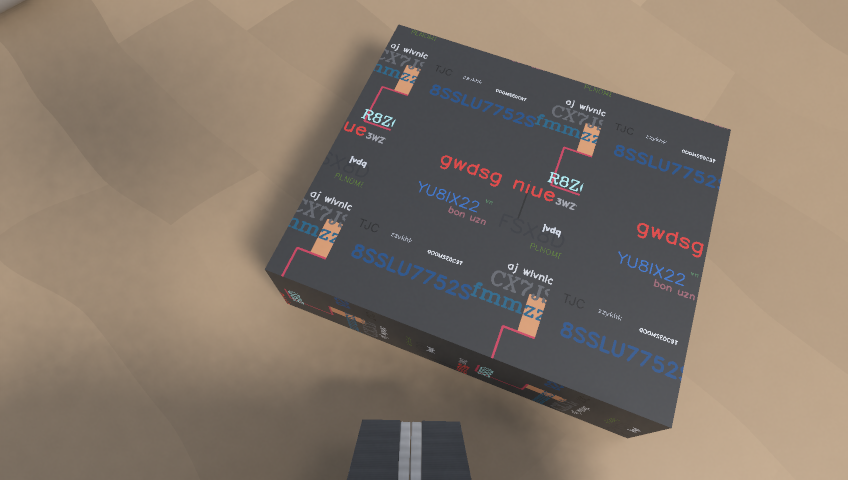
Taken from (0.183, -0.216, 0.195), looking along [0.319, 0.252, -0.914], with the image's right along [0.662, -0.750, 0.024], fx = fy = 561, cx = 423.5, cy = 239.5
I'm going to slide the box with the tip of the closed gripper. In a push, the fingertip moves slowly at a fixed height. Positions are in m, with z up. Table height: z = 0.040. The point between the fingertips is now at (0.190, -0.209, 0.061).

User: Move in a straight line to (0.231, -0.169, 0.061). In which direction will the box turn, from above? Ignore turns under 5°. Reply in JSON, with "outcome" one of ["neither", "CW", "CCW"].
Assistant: {"outcome": "CW"}
